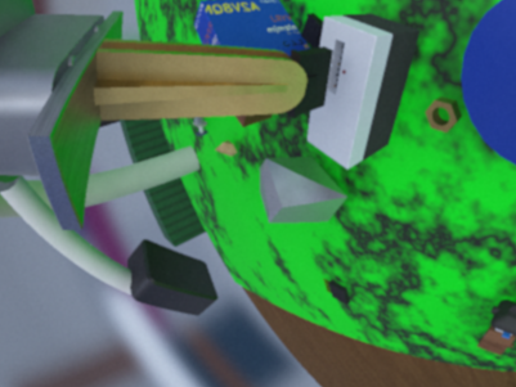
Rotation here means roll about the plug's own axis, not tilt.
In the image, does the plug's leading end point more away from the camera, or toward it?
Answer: away
